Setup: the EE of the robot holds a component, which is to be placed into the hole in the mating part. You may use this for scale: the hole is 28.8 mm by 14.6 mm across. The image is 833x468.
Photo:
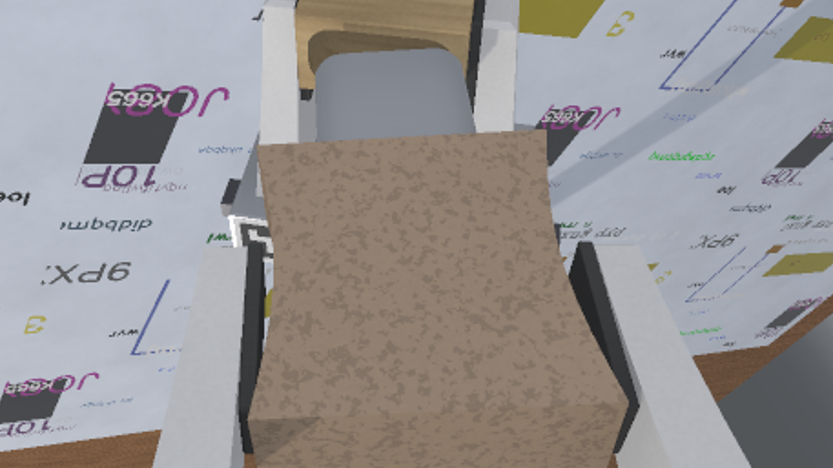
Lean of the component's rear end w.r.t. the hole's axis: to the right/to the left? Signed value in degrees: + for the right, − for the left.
13
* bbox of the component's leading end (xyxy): [318, 48, 457, 104]
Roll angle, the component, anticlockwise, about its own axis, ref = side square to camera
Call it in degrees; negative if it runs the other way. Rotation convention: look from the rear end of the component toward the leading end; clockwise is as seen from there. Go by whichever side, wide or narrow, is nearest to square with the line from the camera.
-5
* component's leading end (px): (387, 77)
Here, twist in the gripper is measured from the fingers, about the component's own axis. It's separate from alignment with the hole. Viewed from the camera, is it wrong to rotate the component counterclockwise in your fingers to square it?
Yes
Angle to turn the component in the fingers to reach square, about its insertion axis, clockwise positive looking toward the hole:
+3°
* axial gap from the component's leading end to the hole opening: 3.3 mm
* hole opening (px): (379, 62)
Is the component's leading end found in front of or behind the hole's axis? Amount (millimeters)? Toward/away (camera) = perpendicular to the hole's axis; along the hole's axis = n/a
0.2 mm behind
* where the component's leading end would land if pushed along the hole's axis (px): (390, 66)
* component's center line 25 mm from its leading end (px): (400, 173)
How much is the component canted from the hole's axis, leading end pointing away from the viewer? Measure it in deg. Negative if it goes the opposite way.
3
